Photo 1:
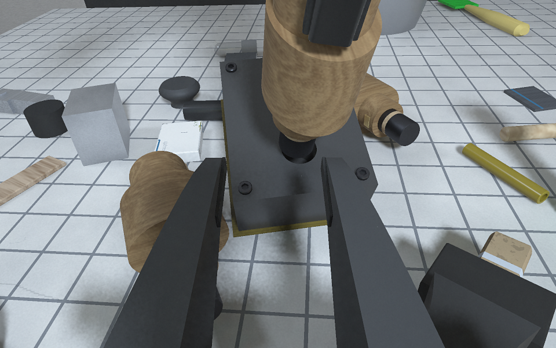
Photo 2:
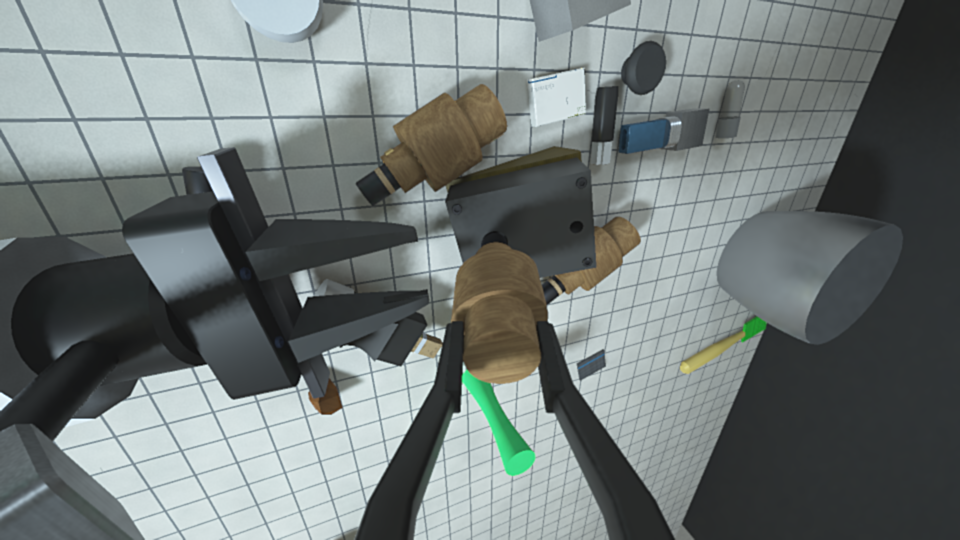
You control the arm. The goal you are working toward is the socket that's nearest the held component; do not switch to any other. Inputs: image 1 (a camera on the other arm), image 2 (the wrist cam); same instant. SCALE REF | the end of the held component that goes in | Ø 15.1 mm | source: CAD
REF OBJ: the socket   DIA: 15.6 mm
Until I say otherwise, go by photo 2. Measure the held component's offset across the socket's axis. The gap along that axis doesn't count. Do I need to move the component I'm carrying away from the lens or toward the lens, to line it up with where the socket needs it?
I need to move it away from the lens.
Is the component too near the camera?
Yes
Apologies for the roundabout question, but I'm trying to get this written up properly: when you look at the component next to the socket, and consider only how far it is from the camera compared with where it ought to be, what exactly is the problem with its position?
It's too close to the camera
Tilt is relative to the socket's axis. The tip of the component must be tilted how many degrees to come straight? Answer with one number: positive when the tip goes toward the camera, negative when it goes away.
-3°
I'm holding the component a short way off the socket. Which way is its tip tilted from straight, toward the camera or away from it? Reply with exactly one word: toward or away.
toward
